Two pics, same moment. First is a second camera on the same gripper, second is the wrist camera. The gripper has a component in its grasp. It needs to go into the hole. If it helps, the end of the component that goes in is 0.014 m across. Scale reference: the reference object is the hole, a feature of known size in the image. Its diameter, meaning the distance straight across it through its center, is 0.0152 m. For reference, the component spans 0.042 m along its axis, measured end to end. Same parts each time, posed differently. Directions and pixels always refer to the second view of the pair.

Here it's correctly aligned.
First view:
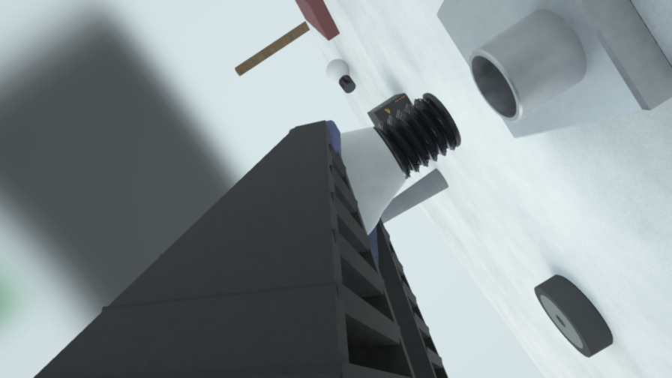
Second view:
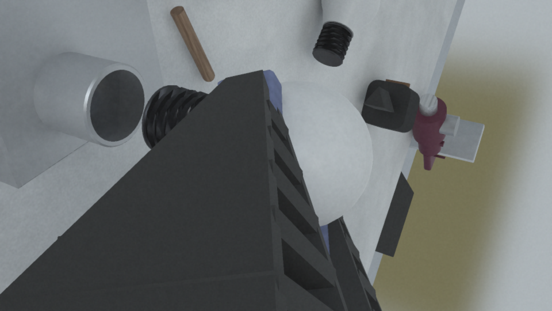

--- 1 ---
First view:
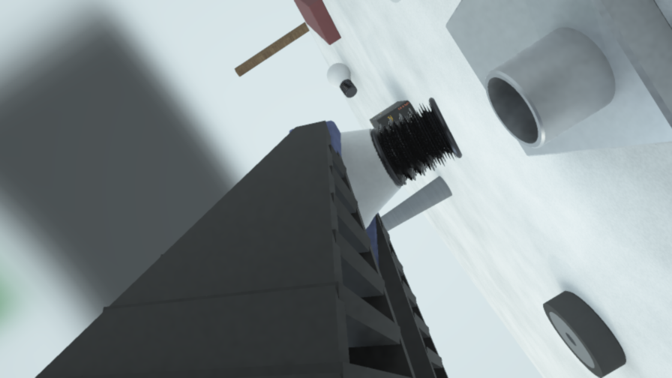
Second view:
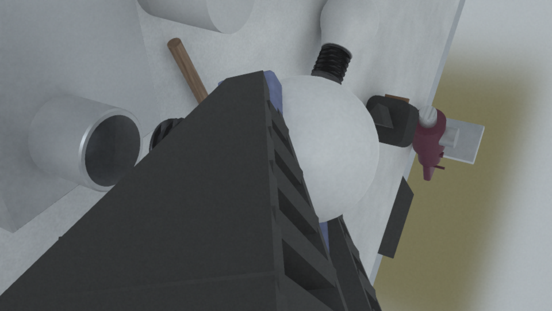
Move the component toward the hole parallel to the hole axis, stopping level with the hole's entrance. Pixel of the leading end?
(127, 138)

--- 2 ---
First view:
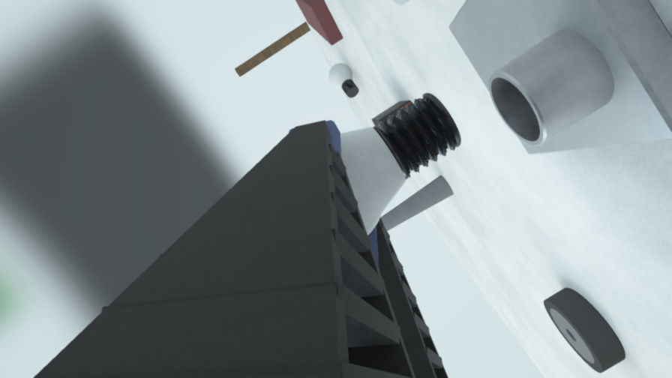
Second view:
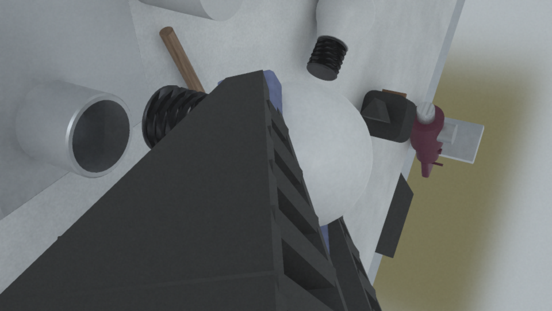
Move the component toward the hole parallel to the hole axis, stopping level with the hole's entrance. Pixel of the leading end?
(119, 106)

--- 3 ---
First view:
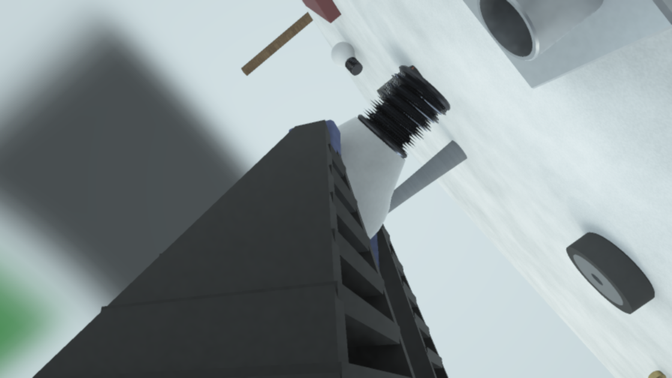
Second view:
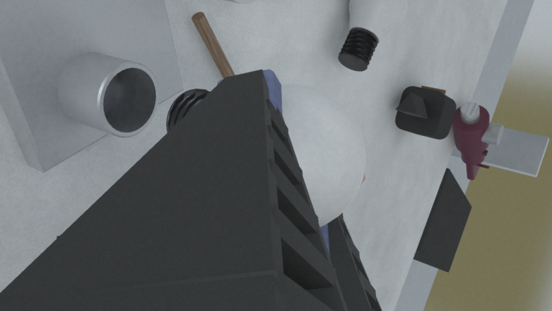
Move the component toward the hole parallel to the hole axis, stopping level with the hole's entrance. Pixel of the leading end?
(132, 101)
